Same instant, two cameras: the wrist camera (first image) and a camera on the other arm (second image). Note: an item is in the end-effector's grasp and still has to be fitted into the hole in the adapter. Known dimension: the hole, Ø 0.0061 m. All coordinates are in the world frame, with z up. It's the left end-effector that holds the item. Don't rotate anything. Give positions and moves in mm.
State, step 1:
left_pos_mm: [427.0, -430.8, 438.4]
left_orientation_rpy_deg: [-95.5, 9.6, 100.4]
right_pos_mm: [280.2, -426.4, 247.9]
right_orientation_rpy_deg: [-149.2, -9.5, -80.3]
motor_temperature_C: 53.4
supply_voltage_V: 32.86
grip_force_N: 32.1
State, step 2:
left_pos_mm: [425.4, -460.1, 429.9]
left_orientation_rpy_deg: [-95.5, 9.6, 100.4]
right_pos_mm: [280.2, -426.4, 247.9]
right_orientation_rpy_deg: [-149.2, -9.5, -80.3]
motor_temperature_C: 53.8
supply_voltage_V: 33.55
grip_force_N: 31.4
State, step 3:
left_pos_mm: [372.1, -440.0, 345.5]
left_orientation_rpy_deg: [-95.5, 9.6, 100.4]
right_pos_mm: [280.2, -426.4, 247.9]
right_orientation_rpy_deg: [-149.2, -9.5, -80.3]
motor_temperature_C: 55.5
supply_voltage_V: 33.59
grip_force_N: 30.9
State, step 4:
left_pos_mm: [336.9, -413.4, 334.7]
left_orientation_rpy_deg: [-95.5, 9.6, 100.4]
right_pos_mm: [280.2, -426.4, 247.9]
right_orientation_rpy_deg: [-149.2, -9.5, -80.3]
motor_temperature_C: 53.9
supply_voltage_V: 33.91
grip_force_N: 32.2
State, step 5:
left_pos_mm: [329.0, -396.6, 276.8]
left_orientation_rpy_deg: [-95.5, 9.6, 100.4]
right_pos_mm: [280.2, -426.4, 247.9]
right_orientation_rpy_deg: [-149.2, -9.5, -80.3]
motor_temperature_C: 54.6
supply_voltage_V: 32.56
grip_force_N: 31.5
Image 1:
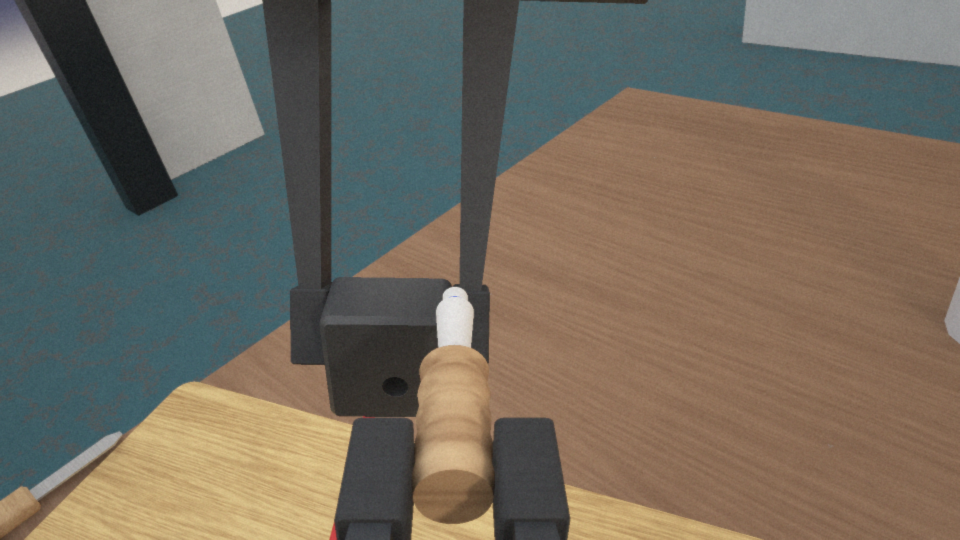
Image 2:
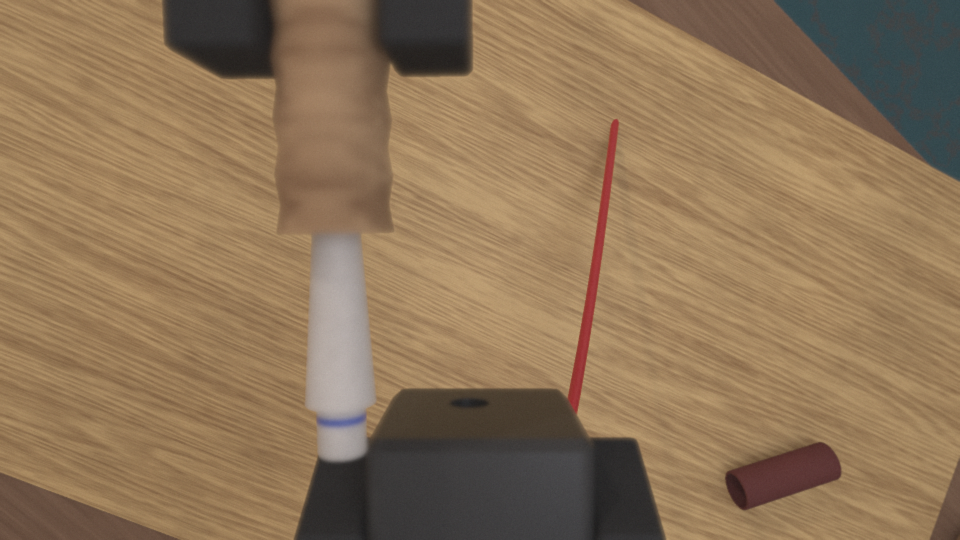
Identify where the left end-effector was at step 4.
[336.9, -413.4, 334.7]
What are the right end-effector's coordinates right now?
[280.2, -426.4, 247.9]
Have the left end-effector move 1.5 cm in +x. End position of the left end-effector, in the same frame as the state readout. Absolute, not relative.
[344.0, -396.6, 276.8]
